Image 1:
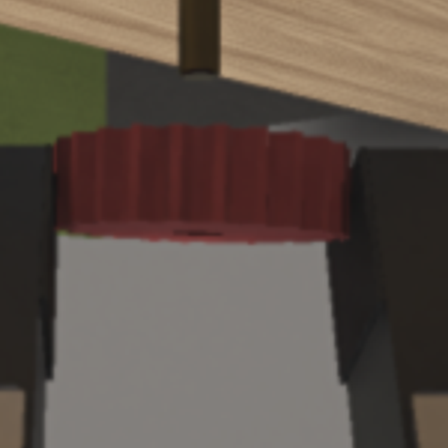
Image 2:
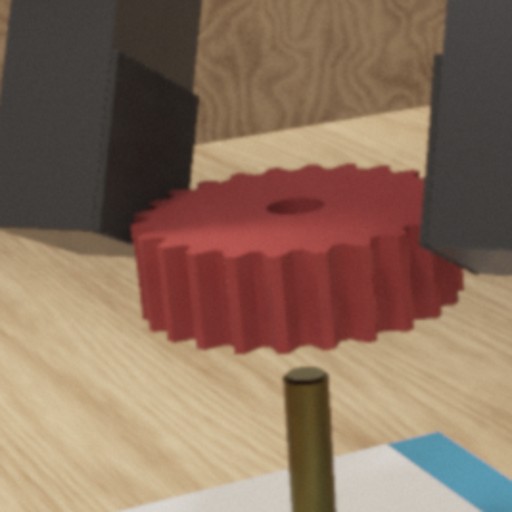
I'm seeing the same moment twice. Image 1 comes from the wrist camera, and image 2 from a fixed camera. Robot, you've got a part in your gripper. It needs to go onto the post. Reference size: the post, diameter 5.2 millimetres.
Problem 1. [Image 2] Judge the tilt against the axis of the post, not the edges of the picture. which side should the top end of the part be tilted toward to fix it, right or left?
right
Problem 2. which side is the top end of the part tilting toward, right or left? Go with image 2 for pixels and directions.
left
